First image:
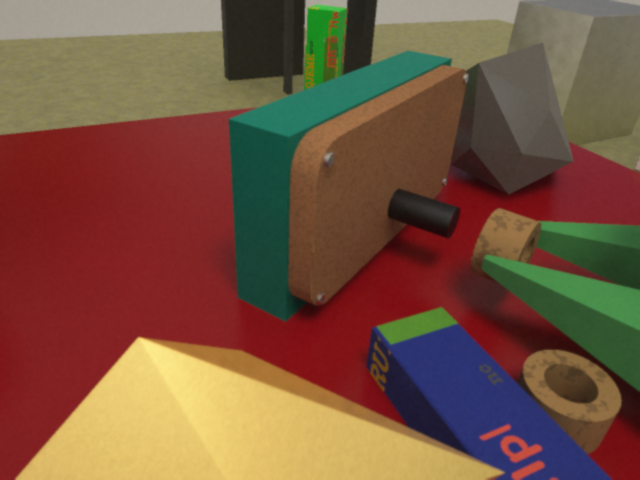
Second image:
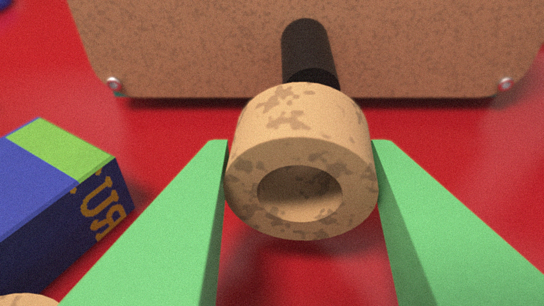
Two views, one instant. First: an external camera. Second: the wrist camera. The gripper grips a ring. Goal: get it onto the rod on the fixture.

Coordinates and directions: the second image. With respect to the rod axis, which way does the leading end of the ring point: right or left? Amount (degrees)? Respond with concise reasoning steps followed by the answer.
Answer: Leading end at (301, 137)
10 mm back along its center line: (300, 172)
If it were straight, that would be at (304, 172)
The difference has a component of 4.3 px left
At about 5.38 px/mm, that's 4.3 / 5.38 = 0.8 mm
Its tail end leans asin(0.8 / 10) = 5° that way, so its leading end points right
So: Right, 5°
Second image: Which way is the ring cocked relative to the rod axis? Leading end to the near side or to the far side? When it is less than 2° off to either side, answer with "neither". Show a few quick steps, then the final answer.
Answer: Leading end at (301, 137)
10 mm back along its center line: (300, 172)
If it were straight, that would be at (304, 172)
The difference has a component of 0.6 px to the near side
At about 3.74 px/mm, that's 0.6 / 3.74 = 0.2 mm
Its tail end leans asin(0.2 / 10) = 1° that way, so its leading end points to the far side
So: neither
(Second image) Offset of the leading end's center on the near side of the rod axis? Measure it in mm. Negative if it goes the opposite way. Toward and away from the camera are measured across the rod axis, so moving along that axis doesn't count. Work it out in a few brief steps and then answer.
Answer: The second image: leading end at (301, 137), rod at (311, 93)
The first image: leading end at (486, 240), rod at (453, 223)
Let g be the gap along the axis, d the offset away from the second image's camera, and s the offset to the right in the second image
s ≈ -3.3 mm
In the second image it looks 8.6 mm out along the axis: 0.56 g + 0.83 d + 0.03 s = 8.6
In the first image it looks 13.8 mm out along the axis: 0.98 g + 0.14 d + 0.17 s = 13.8
Solving: g = 14.6 mm, d = 0.7 mm
So: -0.7
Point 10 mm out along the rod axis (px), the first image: (477, 231)
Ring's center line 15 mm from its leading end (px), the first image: (524, 255)
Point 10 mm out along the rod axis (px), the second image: (315, 119)
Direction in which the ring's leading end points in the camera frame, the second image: [0.08, -0.67, 0.73]
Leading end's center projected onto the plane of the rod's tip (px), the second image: (297, 97)
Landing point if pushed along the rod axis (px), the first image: (450, 228)
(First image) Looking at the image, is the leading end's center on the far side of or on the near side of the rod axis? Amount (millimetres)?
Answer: Near side, 2.2 mm
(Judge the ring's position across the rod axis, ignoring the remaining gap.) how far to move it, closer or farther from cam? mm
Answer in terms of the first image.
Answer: farther, 2.2 mm
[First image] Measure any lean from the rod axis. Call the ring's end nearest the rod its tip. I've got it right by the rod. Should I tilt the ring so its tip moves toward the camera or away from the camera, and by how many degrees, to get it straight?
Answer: Tip toward the camera, 4°
